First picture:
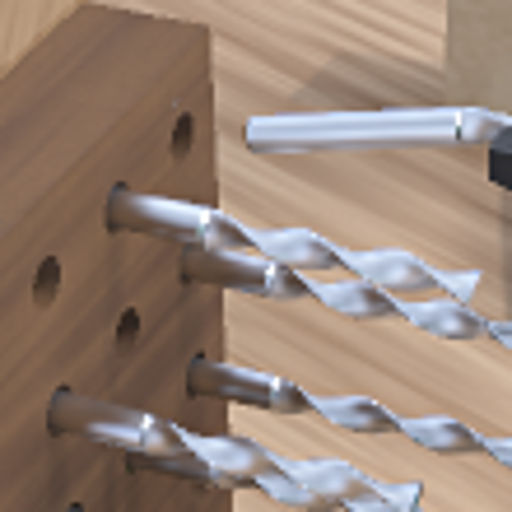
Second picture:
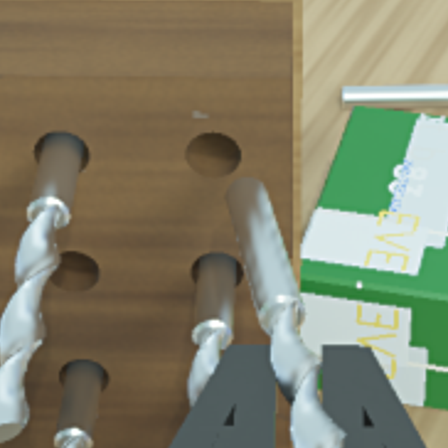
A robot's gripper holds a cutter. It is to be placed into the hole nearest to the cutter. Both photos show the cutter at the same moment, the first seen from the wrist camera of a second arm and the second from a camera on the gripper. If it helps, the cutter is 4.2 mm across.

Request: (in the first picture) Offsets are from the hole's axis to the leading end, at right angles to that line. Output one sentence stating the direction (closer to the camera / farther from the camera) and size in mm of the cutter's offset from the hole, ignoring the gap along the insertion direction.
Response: The cutter is 3.1 mm farther from the camera.

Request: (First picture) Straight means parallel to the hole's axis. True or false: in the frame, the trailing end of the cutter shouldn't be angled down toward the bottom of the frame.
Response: False

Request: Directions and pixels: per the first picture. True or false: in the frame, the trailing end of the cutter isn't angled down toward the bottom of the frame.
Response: True

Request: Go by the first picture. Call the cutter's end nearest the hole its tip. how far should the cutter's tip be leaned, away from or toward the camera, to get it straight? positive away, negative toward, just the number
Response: +3.3°

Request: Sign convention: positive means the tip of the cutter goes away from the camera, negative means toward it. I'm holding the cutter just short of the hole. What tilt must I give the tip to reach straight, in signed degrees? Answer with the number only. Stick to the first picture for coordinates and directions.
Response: 3.3

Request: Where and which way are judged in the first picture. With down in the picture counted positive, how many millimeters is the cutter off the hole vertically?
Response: -1.8 mm
